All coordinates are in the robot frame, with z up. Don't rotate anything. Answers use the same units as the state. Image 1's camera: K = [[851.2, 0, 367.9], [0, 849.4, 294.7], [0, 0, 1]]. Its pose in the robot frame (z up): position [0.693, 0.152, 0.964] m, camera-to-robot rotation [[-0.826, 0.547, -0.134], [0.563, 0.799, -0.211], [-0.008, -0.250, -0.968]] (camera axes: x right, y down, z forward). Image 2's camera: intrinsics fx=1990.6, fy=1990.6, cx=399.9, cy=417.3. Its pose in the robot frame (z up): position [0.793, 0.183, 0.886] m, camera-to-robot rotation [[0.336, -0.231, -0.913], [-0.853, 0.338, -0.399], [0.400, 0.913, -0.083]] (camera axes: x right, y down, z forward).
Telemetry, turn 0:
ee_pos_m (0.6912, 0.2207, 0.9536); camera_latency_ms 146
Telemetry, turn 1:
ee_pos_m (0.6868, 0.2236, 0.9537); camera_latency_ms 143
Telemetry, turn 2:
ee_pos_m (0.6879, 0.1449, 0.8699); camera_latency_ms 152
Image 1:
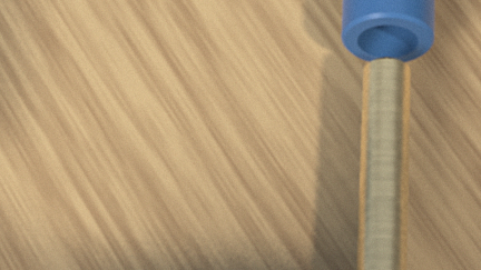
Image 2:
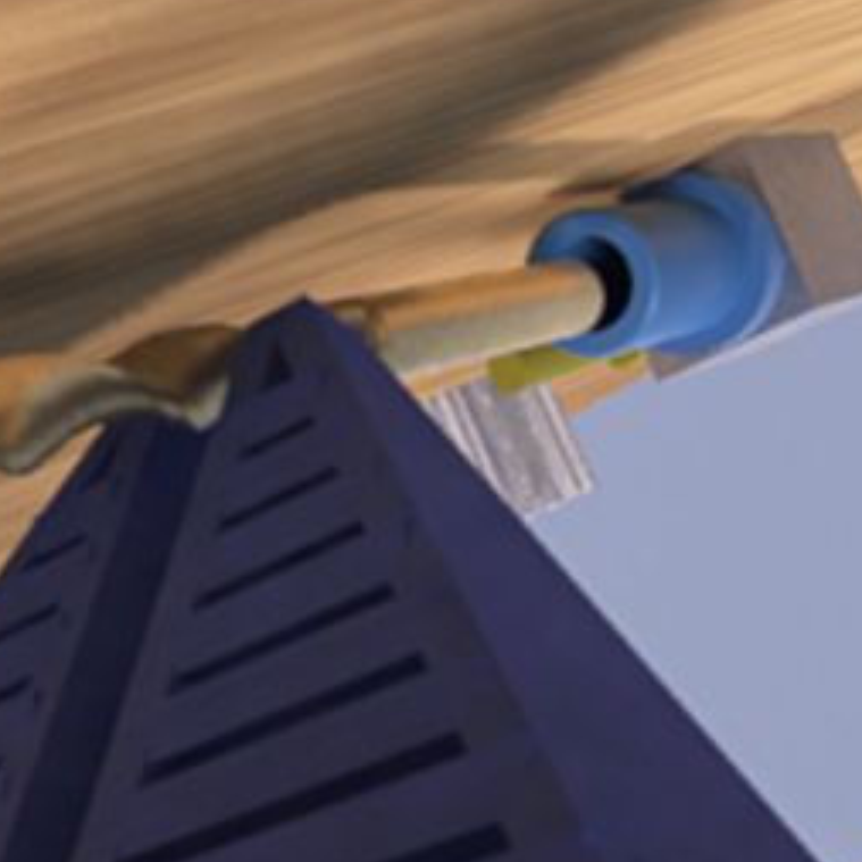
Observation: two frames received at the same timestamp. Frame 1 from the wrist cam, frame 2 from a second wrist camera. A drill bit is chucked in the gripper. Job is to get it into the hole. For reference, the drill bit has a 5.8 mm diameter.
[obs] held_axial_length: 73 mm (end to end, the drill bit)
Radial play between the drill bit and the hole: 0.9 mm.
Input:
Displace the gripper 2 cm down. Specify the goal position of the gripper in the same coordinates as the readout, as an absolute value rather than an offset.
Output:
(0.6879, 0.1449, 0.8499)
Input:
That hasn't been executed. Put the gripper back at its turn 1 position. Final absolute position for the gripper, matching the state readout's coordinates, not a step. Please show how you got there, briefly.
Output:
Now at (0.6879, 0.1449, 0.8699)
Move by (-0.0011, 0.0787, 0.0838)
x: 0.6879 - 0.0011 = 0.6868
y: 0.1449 + 0.0787 = 0.2236
z: 0.8699 + 0.0838 = 0.9537
Answer: (0.6868, 0.2236, 0.9537)
